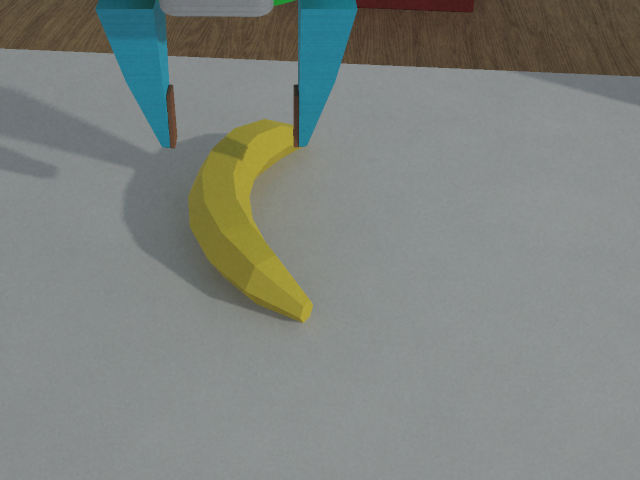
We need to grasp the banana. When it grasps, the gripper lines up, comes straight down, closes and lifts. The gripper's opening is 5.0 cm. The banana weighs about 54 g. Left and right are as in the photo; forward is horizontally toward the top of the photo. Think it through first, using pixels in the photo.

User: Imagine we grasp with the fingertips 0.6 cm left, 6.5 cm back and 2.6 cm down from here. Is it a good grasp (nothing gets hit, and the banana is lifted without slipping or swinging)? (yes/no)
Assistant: Open fingertips: [144, 284] and [274, 282]
Their height above the table: 1.0 cm
Way in: a finger hits the banana at [275, 262].
Answer: no
